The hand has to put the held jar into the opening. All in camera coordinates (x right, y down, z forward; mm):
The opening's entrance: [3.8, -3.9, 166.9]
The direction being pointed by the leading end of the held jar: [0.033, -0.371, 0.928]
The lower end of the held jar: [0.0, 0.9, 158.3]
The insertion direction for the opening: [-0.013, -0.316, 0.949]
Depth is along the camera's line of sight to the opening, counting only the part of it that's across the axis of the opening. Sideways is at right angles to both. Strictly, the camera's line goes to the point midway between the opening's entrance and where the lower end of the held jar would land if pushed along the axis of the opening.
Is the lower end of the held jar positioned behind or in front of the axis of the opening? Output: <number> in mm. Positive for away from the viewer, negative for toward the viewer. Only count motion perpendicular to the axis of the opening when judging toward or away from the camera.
1.5
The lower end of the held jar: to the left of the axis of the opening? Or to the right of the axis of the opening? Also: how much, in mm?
left, 4.0 mm
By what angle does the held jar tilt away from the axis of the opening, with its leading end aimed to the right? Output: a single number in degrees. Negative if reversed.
3
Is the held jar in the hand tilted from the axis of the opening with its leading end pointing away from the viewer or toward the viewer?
toward
